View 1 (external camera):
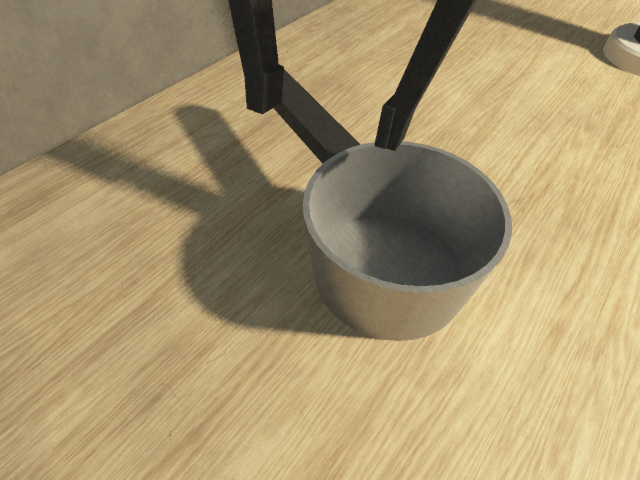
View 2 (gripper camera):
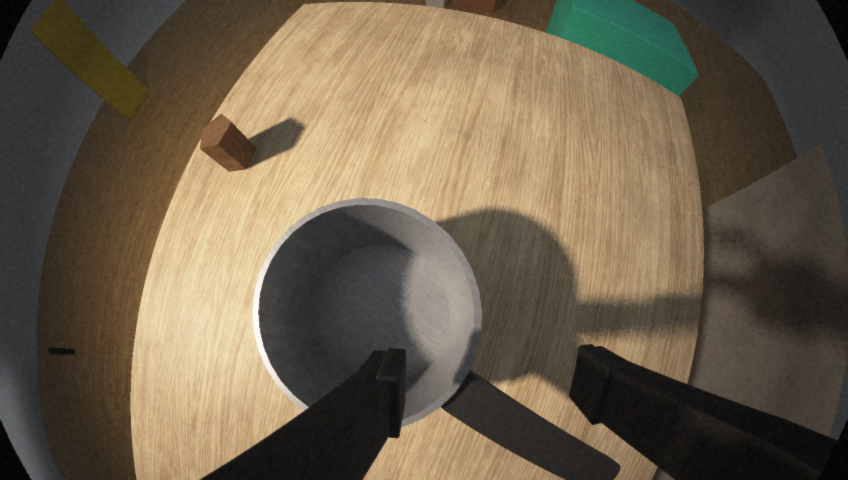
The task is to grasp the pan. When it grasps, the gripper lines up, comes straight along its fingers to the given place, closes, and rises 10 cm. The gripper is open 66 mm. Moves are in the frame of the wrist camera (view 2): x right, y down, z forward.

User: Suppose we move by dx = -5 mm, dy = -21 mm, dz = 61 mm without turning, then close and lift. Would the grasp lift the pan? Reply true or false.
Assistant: true
